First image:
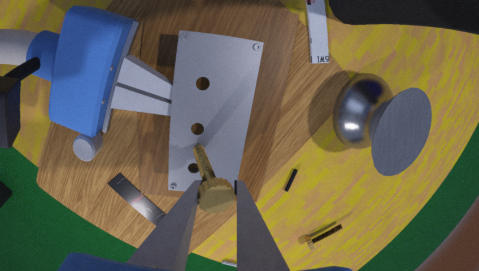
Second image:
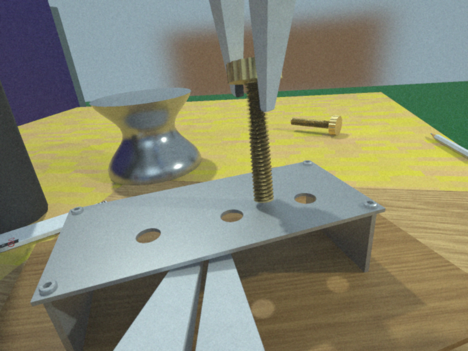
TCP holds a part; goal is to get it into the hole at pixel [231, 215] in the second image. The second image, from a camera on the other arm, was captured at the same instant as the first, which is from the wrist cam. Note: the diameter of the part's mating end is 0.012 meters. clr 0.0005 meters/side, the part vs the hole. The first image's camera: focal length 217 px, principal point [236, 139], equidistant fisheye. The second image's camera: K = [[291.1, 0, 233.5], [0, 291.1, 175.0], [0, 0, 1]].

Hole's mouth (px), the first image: [197, 129]
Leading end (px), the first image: [198, 149]
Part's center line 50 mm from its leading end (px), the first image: [209, 179]
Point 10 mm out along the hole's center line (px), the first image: [197, 132]
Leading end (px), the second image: [263, 199]
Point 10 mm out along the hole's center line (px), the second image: [230, 199]
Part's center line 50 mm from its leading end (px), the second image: [257, 111]
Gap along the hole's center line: 3 mm
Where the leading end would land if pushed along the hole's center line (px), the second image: [264, 205]
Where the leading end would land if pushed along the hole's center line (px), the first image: [198, 147]

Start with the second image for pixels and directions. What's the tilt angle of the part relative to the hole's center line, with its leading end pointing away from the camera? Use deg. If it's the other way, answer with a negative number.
-12

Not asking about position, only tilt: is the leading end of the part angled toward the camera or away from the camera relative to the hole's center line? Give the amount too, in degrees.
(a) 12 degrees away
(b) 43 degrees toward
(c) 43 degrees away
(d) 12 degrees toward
d

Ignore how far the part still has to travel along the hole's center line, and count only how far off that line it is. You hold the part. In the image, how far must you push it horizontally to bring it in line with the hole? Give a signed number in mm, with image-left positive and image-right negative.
+19 mm

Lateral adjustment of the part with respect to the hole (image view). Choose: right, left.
Left

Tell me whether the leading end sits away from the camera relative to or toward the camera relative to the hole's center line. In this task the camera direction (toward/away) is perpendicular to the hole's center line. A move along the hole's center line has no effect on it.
Away

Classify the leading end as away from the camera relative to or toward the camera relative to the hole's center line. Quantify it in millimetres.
Away, 9 mm

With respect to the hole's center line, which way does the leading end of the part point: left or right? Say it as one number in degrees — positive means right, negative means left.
1

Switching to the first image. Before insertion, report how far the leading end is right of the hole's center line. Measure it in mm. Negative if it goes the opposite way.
3
